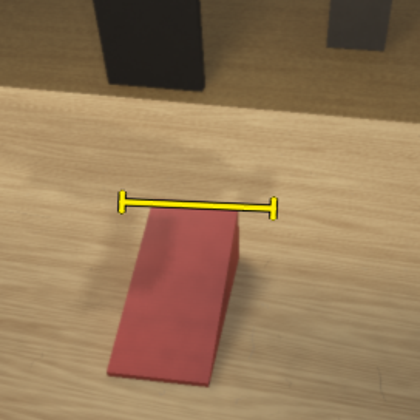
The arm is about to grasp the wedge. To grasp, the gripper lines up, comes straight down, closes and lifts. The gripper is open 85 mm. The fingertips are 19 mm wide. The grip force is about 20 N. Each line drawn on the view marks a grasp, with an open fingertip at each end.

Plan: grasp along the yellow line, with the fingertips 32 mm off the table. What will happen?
It's held firmly, and lifts cleanly.
